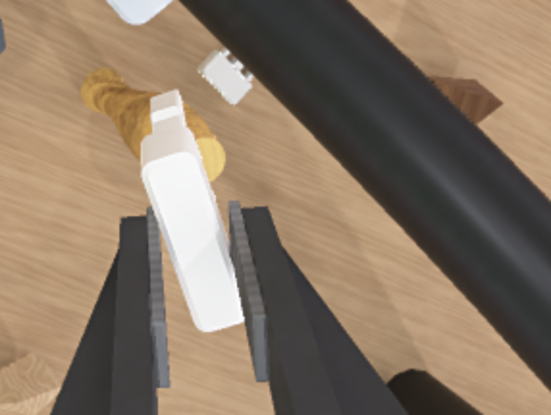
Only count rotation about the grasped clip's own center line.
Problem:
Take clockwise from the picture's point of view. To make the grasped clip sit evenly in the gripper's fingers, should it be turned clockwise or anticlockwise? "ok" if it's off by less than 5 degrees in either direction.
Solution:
clockwise

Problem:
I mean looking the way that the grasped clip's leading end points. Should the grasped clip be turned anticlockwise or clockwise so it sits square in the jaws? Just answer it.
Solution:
clockwise

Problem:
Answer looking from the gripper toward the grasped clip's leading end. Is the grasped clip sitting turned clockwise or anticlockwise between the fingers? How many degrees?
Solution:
14 degrees anticlockwise
